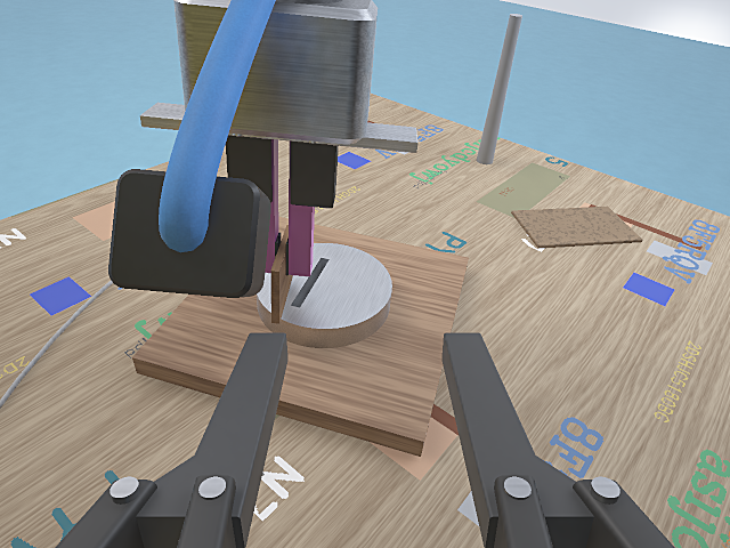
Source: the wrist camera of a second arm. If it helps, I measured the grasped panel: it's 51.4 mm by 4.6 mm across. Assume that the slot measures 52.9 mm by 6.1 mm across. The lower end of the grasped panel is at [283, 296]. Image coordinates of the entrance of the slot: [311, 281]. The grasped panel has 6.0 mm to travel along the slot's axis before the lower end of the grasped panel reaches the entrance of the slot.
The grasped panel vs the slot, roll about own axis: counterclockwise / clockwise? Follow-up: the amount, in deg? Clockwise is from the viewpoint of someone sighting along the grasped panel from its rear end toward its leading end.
Counterclockwise, 14 degrees
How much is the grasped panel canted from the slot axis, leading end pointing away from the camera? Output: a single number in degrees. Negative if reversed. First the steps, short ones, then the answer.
Leading end at [283, 296]
30 mm back along its center line: [283, 254]
If it were straight, that would be at [281, 256]
The difference has a component of 2.2 px farther from the camera
At about 1.03 px/mm, that's 2.2 / 1.03 = 2.1 mm
Its rear end leans asin(2.1 / 30) = 4° that way, so its leading end points closer to the camera
Answer: -4
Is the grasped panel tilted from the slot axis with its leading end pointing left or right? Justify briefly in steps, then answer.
Leading end at [283, 296]
30 mm back along its center line: [283, 254]
If it were straight, that would be at [281, 256]
The difference has a component of 1.7 px right
At about 1.78 px/mm, that's 1.7 / 1.78 = 1.0 mm
Its rear end leans asin(1.0 / 30) = 2° that way, so its leading end points left
Answer: Left
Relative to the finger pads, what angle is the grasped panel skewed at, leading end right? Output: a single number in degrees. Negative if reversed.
0
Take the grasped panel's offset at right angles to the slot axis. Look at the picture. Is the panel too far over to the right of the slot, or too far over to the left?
left
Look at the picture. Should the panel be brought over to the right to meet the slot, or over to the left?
right
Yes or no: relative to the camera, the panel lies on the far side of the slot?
No
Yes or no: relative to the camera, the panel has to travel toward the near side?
No
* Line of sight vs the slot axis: 51 degrees
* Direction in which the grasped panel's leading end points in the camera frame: [-0.08, 0.83, 0.55]
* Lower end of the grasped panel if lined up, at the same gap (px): [311, 273]
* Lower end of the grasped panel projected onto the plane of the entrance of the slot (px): [283, 304]
